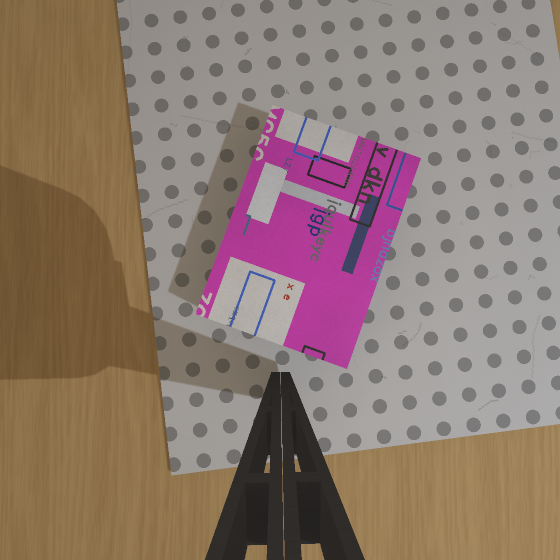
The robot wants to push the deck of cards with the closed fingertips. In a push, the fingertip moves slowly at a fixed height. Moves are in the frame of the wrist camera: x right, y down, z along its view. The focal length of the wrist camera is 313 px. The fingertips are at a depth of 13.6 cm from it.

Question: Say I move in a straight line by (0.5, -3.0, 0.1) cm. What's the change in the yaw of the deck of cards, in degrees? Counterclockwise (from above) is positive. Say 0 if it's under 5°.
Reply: 0

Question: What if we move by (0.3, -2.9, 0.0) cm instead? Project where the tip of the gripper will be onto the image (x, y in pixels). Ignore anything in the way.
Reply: (288, 323)
